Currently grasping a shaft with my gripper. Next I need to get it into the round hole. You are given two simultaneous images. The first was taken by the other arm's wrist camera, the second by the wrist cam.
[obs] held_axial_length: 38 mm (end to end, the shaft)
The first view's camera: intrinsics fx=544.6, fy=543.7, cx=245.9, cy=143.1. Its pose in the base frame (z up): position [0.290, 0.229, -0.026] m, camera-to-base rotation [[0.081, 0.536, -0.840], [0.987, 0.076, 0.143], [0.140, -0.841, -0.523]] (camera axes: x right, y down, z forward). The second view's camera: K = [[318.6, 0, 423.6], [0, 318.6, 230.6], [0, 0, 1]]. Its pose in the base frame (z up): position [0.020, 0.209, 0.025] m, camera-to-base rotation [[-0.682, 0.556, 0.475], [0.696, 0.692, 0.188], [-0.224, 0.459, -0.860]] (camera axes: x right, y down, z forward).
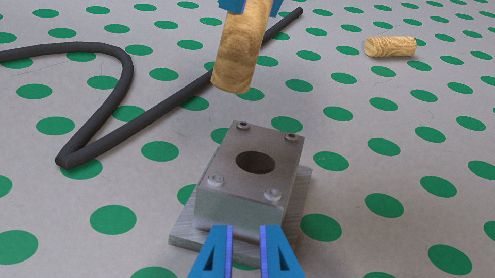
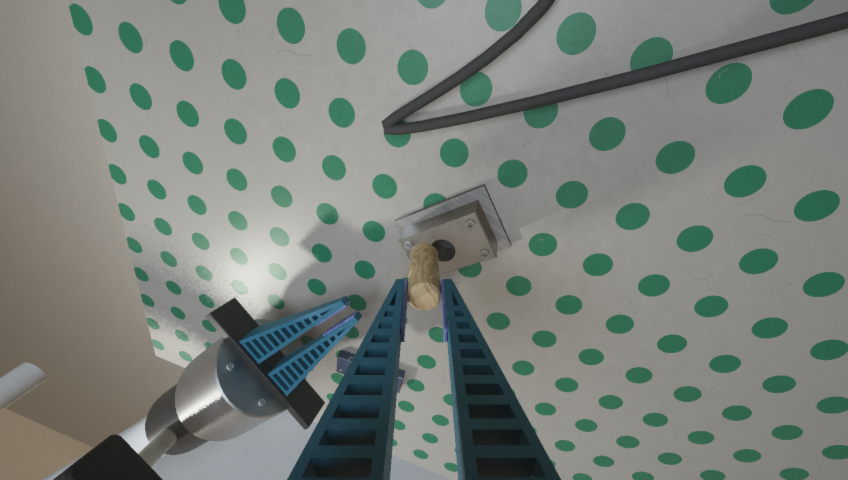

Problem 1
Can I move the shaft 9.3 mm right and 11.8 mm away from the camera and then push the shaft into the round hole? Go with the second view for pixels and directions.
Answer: No. Swing the shaft's tail end 12° left and 6° away from the camera, pivoting on its leading end. Then make that move, and push it straight in.
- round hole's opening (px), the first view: (255, 162)
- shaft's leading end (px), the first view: (229, 88)
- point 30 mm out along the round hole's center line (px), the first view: (267, 94)
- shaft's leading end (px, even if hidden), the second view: (424, 254)
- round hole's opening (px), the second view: (442, 250)
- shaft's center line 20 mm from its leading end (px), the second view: (424, 275)
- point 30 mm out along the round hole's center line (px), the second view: (433, 278)
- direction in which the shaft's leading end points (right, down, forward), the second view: [0.00, -0.44, 0.90]
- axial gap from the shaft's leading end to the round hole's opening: 28.2 mm
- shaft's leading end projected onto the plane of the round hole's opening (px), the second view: (434, 230)
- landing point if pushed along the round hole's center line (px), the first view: (220, 151)
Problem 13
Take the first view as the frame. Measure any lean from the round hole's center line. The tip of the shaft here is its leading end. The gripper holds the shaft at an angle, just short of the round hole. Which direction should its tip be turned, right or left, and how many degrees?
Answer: Right, 6 degrees
